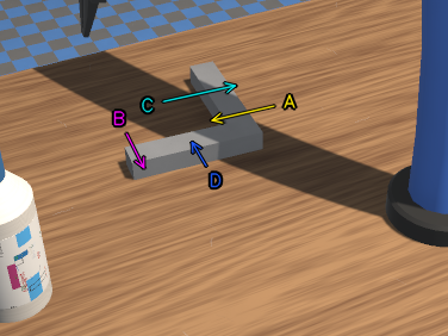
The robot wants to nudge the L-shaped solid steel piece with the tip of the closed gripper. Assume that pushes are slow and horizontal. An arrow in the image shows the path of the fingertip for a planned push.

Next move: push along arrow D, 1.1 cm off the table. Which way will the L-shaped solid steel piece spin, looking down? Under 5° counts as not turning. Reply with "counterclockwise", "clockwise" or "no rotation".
clockwise
